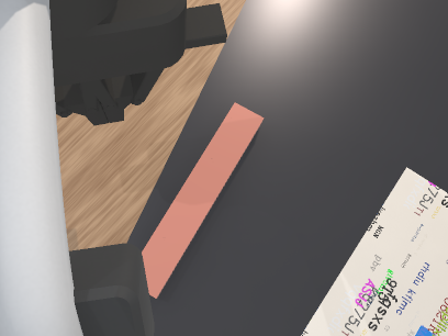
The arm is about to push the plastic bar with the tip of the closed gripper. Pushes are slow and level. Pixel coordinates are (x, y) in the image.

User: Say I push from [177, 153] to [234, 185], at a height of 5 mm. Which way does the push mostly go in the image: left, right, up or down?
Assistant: right

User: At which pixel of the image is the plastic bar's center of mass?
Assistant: [197, 197]

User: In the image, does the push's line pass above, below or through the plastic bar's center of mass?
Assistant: Above it

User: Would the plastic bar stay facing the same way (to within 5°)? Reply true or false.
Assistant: false
